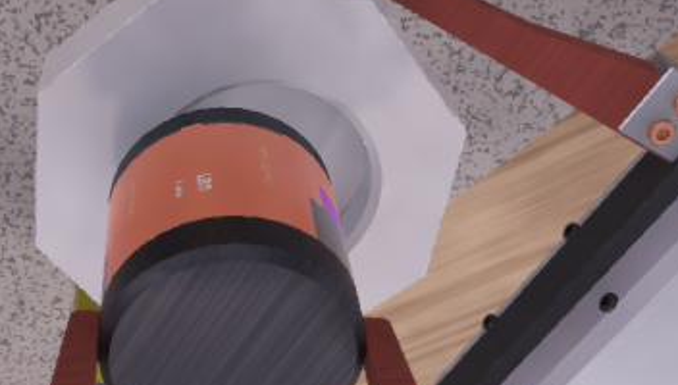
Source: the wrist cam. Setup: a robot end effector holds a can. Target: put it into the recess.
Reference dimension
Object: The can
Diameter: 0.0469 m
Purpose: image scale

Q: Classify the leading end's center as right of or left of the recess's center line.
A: Left

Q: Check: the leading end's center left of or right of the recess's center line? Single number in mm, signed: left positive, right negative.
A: 9

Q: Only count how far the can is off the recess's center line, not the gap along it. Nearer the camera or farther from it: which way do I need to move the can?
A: Farther from it.

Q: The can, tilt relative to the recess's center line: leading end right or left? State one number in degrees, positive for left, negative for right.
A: 0

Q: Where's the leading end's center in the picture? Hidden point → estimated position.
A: [220, 203]

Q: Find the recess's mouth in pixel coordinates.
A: [261, 191]

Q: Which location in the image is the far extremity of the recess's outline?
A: [269, 281]

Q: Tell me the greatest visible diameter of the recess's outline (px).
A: 224

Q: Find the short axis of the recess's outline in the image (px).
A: 192

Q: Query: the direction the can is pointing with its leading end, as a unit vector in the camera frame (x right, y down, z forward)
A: [-0.04, -0.62, 0.79]

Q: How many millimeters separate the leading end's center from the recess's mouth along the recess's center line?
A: 12 mm

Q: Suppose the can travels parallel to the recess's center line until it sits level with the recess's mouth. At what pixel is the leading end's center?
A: [218, 175]

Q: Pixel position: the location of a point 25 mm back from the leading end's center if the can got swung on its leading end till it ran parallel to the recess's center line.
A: [225, 272]
